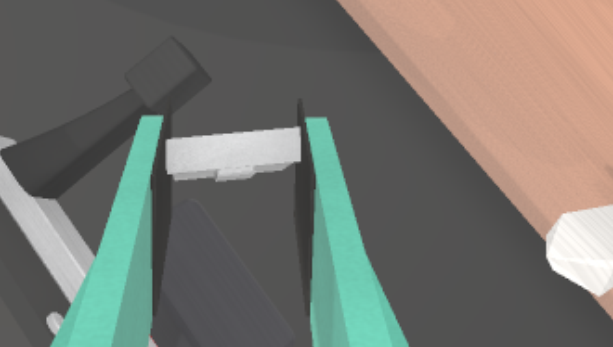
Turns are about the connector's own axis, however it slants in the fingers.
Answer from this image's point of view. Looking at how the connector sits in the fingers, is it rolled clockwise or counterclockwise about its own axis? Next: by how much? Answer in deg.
6° counterclockwise
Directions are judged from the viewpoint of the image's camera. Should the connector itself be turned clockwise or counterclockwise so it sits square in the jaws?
clockwise
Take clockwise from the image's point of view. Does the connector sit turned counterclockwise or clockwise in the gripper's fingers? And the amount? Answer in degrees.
6° counterclockwise
